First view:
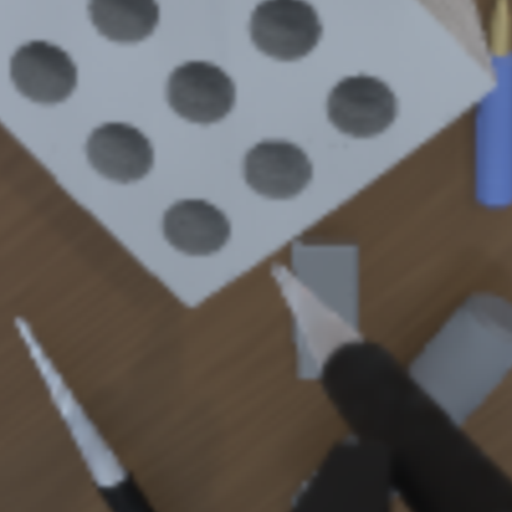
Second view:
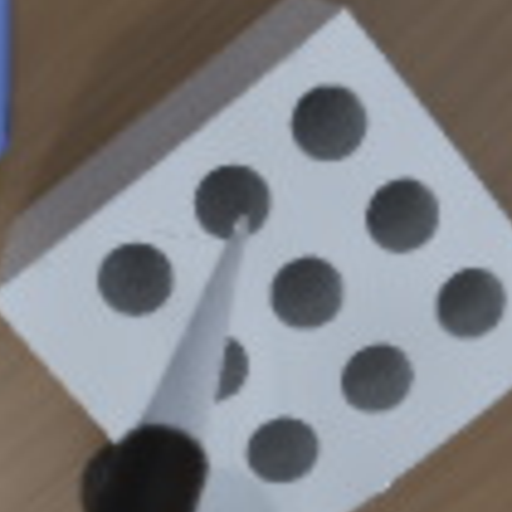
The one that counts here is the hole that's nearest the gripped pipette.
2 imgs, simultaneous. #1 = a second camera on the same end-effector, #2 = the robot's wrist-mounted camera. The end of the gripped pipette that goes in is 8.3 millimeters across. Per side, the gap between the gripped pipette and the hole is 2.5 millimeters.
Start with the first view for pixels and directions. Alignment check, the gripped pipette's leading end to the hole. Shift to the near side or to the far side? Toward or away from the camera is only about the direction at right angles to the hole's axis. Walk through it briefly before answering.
The first view: tip at (277, 268), hole at (276, 169)
The second view: tip at (244, 219), hole at (232, 202)
Let g be the gap along the axis, d the offset away from the first view's camera, and s the offset to the right in the first view
s ≈ 1.8 mm
In the first view it looks 17.6 mm out along the axis: 0.45 g + 0.89 d - 0.01 s = 17.6
In the second view it looks 2.9 mm out along the axis: 0.24 g - 0.84 d - 0.49 s = 2.9
Solving: g = 30.7 mm, d = 4.3 mm
Final answer: near side
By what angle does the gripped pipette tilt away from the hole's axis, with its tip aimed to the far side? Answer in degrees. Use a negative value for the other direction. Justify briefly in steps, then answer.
Tip at (277, 268)
50 mm back along its center line: (348, 361)
If it were straight, that would be at (262, 443)
The difference has a component of 76.8 px to the near side
At about 5.48 px/mm, that's 76.8 / 5.48 = 14.0 mm
Its rear end leans asin(14.0 / 50) = 16° that way, so its tip points to the far side
Final answer: +16
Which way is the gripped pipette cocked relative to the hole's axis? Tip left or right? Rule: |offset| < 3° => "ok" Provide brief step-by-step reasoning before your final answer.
Tip at (277, 268)
50 mm back along its center line: (348, 361)
If it were straight, that would be at (262, 443)
The difference has a component of 77.5 px right
At about 7.52 px/mm, that's 77.5 / 7.52 = 10.3 mm
Its rear end leans asin(10.3 / 50) = 12° that way, so its tip points left
Final answer: left
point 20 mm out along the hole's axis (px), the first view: (271, 218)
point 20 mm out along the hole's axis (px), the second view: (244, 232)
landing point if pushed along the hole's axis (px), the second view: (226, 176)
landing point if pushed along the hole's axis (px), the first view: (284, 190)
